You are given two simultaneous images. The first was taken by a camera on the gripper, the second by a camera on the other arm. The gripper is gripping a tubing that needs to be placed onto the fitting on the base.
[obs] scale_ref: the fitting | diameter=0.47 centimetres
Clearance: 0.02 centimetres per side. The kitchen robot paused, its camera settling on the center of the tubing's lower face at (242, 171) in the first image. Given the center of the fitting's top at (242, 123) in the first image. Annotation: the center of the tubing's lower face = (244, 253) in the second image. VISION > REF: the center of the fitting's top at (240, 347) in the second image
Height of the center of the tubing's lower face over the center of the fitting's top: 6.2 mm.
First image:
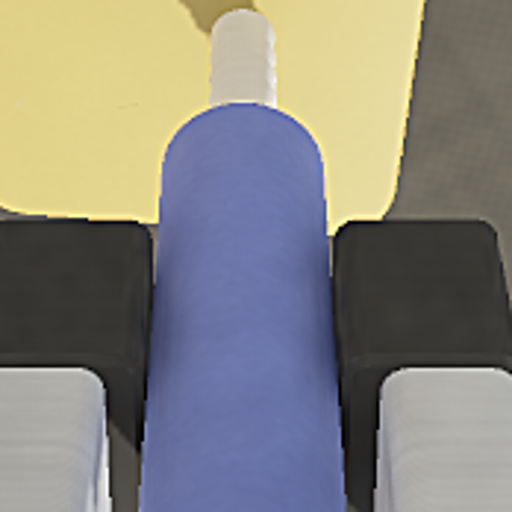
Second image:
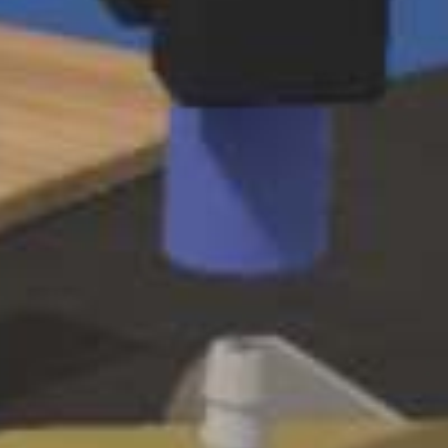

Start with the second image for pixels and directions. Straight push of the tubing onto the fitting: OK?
Yes. It's lined up and straight, so guide it straight on.
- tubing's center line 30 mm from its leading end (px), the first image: (242, 466)
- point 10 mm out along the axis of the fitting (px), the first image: (242, 202)
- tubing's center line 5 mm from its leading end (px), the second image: (247, 178)
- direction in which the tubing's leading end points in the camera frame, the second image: [-0.04, 1.00, 0.06]
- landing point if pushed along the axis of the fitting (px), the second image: (240, 347)
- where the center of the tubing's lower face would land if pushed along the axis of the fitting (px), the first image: (242, 123)
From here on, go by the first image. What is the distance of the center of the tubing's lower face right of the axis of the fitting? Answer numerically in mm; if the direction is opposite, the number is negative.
0.0
